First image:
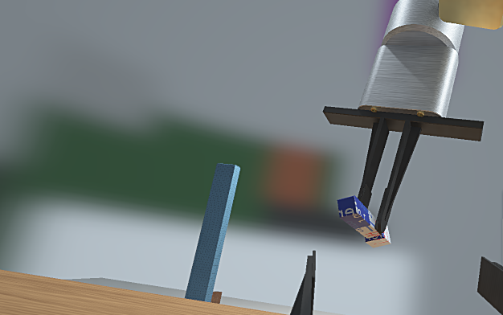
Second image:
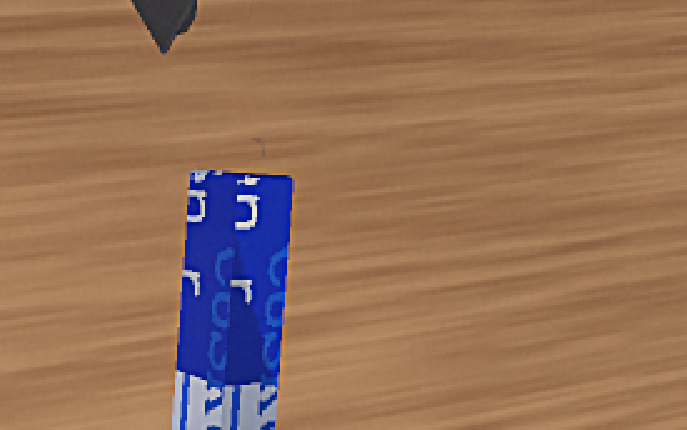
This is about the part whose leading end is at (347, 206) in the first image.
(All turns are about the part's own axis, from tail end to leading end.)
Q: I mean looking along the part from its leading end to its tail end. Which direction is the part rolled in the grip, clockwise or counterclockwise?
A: Counterclockwise

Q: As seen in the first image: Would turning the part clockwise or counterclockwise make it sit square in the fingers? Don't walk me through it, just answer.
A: Clockwise

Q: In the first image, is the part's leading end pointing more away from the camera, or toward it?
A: Toward
